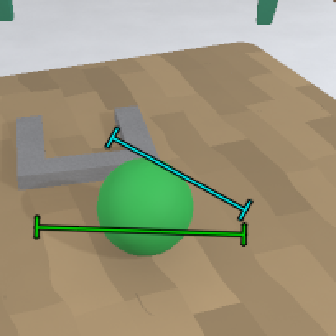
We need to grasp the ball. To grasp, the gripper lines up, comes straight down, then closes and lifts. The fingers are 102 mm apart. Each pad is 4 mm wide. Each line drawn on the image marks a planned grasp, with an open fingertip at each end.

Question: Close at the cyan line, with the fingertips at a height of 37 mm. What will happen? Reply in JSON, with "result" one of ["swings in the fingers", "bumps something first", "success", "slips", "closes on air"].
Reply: {"result": "slips"}
